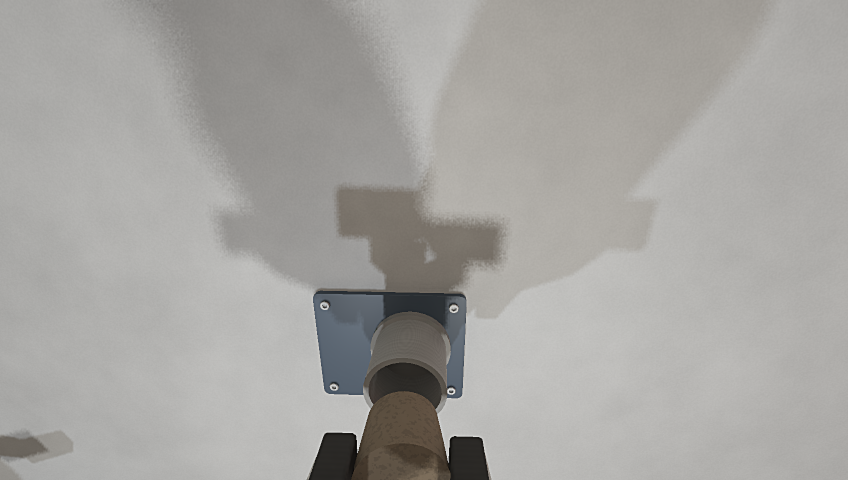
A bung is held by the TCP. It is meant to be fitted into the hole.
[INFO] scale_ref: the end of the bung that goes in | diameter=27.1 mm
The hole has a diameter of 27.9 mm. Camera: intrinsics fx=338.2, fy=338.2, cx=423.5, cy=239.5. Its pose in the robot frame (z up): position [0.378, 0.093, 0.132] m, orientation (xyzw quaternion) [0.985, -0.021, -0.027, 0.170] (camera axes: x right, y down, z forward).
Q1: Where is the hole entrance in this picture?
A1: (404, 392)
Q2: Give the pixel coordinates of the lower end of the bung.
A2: (402, 422)
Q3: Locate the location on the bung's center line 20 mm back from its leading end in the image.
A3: (401, 473)
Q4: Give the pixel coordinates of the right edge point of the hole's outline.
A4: (441, 397)
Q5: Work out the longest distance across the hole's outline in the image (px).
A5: 74 px
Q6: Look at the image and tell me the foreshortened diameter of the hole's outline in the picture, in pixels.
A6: 58 px
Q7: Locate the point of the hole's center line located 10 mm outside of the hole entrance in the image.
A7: (402, 414)
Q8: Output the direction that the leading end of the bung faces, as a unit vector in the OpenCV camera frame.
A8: [-0.05, -0.23, 0.97]
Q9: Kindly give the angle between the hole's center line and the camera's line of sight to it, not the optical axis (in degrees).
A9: 44°
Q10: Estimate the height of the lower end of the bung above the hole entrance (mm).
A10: 10.4 mm
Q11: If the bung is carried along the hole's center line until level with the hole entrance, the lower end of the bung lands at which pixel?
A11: (405, 399)
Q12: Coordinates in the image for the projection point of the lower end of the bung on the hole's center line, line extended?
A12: (402, 415)
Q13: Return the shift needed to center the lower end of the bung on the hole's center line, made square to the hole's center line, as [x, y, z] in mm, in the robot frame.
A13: [0.0, 3.0, 0.0]
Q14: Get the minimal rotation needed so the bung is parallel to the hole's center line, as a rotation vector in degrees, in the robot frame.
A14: [6, -6, 0]
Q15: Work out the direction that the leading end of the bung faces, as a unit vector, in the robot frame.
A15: [-0.10, -0.11, -0.99]
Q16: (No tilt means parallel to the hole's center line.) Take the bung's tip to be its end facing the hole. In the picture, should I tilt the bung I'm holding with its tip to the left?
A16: No
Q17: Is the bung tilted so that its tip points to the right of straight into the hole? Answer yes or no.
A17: no
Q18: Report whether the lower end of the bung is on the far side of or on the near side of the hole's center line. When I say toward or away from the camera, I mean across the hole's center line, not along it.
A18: far side
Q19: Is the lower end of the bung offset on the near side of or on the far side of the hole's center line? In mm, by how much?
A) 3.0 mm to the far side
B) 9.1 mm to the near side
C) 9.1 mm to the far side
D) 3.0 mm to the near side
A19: A
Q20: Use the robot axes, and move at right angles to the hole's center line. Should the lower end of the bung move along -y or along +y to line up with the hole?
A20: +y
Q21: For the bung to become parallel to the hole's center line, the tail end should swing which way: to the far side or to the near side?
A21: far side
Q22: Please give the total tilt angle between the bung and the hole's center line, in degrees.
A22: 8°
